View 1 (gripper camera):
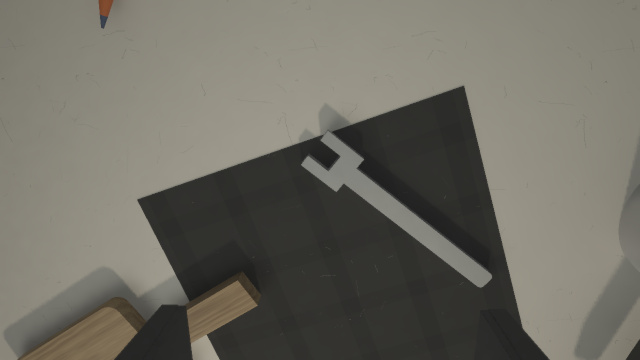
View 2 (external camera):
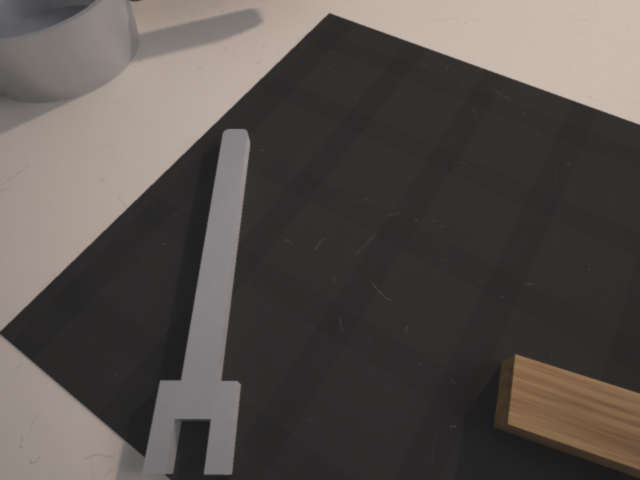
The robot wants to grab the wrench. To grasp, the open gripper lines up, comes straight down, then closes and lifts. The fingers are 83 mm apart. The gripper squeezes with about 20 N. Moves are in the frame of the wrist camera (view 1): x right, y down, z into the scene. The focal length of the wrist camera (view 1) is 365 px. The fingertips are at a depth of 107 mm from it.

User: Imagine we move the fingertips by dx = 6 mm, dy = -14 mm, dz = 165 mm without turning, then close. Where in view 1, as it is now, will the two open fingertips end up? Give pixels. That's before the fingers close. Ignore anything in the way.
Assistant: (277, 223) and (389, 224)

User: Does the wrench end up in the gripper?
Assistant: No

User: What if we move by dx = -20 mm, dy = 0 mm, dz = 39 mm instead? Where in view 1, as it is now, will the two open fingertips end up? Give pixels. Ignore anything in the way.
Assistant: (175, 295) and (383, 297)

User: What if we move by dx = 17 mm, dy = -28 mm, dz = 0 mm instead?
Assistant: (248, 240) and (534, 243)

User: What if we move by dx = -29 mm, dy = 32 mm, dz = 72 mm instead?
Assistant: (182, 338) and (351, 341)

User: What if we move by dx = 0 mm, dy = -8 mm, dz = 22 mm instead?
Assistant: (212, 286) and (448, 289)

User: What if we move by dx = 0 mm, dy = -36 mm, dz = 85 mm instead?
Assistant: (247, 198) and (406, 199)
